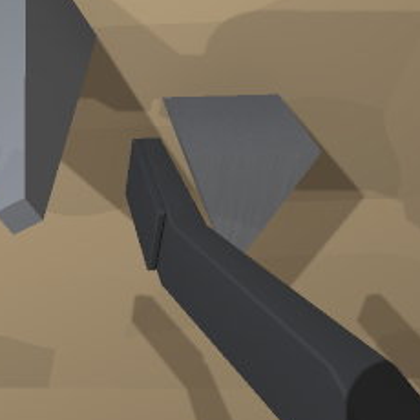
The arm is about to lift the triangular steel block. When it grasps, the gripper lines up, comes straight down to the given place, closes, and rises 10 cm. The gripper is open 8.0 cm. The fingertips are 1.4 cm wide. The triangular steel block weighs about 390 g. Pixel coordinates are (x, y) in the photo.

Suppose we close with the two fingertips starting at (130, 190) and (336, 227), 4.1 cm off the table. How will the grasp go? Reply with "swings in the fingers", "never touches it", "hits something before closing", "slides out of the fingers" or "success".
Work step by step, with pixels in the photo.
Way in: clear.
Between the pads: nothing. They close 0.3 cm short of it.
Answer: never touches it
